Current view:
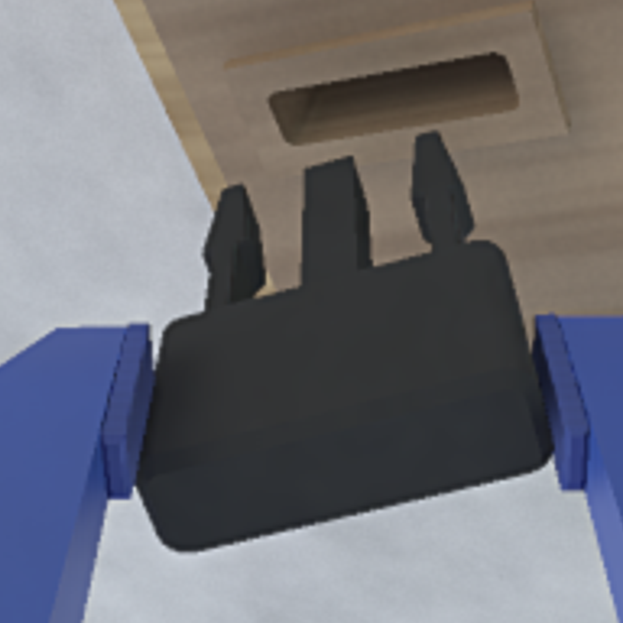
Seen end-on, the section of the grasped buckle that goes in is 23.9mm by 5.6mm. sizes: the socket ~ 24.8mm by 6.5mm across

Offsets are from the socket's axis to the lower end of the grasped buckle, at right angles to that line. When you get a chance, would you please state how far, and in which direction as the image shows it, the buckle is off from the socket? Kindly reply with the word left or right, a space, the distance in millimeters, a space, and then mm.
left 1.6 mm

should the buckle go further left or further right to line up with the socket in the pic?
further right

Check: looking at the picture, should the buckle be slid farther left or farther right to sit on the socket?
Farther right

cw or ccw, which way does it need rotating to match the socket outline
ccw

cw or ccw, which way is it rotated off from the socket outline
cw

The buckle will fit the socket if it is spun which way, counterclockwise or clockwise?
counterclockwise

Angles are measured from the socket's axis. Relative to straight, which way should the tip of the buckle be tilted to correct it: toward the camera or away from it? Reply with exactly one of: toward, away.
toward

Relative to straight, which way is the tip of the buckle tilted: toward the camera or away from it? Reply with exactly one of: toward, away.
away

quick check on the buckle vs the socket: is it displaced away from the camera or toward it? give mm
away from the camera, 6.0 mm

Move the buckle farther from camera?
No

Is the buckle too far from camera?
Yes

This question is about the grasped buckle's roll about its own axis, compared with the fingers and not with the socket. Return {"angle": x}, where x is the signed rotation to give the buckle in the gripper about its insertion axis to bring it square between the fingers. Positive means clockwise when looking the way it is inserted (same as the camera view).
{"angle": 15}

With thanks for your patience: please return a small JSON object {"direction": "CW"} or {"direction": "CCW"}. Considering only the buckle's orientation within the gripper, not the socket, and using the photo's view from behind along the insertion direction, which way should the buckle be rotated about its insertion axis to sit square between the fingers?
{"direction": "CW"}

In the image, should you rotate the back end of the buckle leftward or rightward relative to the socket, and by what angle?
Leftward, 10°

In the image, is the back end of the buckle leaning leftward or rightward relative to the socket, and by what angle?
Rightward, 10°
